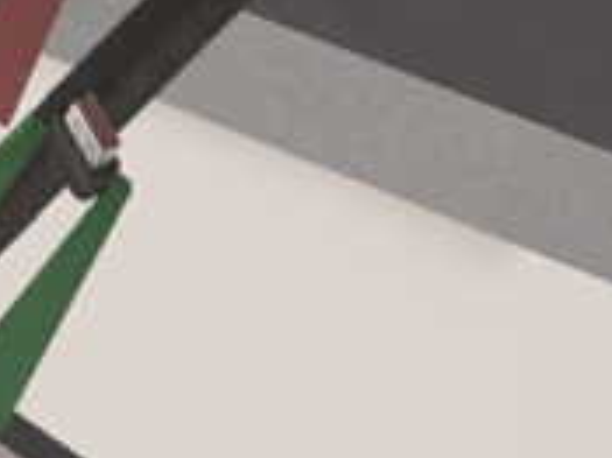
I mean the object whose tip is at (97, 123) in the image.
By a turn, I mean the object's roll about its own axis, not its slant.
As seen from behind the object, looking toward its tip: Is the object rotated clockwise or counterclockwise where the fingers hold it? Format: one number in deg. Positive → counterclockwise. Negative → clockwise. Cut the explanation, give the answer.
27
